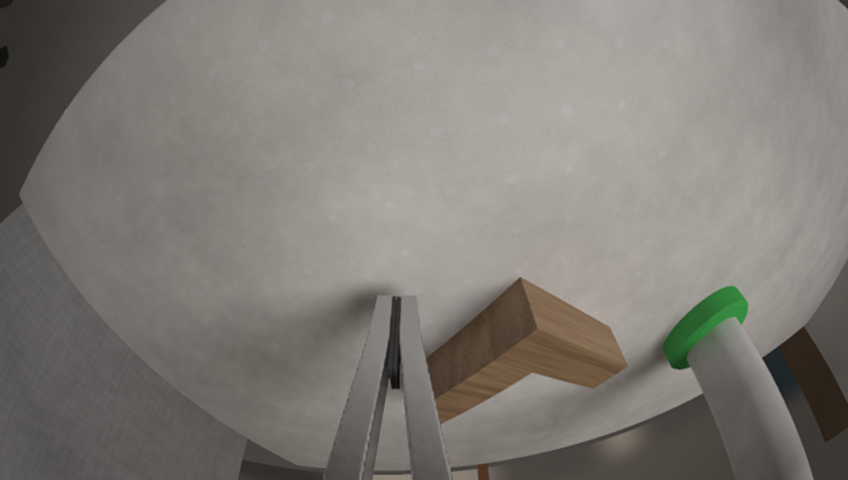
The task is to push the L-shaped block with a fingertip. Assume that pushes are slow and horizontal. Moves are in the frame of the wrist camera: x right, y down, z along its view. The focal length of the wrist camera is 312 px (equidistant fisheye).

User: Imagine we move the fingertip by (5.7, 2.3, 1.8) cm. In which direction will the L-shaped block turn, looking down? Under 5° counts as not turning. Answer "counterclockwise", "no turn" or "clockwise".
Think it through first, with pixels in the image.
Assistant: The push goes from (397, 308) to (509, 341).
In the image, it goes mostly right.
The center of mass is at (515, 359). Projected to the push's height, it's at (514, 354).
The push's line passes above the center of mass.
Pushing right, above the center of mass, turns it clockwise.
Answer: clockwise
